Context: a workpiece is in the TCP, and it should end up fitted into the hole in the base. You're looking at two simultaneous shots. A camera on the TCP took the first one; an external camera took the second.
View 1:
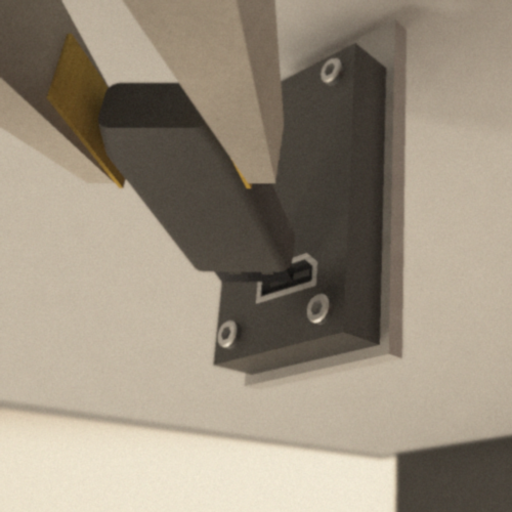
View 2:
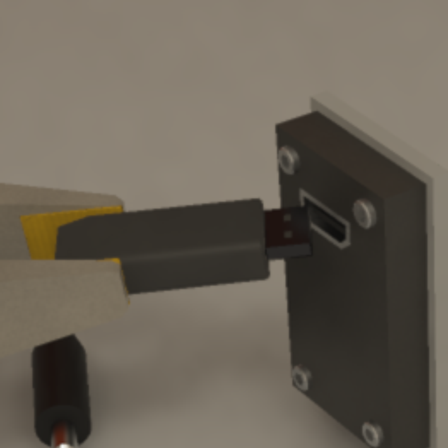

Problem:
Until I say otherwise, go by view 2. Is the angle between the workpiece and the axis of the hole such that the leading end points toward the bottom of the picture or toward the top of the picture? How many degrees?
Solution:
down, 14°
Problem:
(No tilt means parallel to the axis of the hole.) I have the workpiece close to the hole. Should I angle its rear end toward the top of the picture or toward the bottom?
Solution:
Bottom
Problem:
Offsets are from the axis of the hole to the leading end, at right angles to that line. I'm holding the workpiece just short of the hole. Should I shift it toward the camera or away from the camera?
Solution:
I should shift it away from the camera.
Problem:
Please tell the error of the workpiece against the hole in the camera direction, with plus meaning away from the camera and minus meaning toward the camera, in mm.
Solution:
-1.9 mm
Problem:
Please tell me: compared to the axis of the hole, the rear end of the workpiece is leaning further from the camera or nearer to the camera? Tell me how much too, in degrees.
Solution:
further, 31°
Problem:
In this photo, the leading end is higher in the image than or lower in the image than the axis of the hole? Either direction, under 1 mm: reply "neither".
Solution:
lower
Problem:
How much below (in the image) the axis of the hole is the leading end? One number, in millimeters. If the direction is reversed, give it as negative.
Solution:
1.2
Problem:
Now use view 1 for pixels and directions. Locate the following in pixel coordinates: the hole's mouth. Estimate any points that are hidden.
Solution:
[286, 277]
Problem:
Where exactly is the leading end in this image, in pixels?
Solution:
[259, 272]
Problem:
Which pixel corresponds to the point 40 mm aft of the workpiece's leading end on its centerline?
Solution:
[182, 147]
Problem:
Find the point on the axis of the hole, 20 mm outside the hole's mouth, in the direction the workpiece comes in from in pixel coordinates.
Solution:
[201, 243]
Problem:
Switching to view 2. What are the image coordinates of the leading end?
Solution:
[310, 233]
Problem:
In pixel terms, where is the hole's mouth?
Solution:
[325, 221]
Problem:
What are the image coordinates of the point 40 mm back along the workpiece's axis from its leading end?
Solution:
[108, 255]
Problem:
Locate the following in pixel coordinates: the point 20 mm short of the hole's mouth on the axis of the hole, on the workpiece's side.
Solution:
[241, 252]
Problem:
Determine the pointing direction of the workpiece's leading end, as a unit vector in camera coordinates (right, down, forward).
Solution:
[0.99, -0.12, 0.12]
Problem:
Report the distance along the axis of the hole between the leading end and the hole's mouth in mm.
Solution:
5.0 mm
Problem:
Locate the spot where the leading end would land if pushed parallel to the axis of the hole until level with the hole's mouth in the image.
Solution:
[331, 225]
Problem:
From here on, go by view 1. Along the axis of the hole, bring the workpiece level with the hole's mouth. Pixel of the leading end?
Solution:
[278, 280]
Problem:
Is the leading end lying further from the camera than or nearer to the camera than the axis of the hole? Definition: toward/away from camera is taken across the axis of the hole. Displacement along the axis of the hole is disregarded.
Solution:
further
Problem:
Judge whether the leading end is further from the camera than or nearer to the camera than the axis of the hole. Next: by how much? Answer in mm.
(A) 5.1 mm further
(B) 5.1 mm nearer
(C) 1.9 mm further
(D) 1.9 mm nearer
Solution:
C
